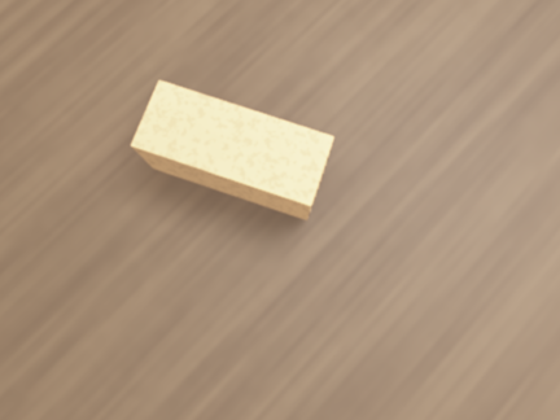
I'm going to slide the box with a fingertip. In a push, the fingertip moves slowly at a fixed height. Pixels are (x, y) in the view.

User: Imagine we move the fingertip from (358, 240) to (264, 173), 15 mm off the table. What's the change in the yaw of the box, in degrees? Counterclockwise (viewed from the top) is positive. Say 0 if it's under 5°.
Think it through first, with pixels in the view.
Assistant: In the view, it goes mostly left.
The center of mass is at (236, 153).
The push's line passes through the center of mass.
Pushing left, through the center of mass, slides it with almost no turn.
Answer: 0
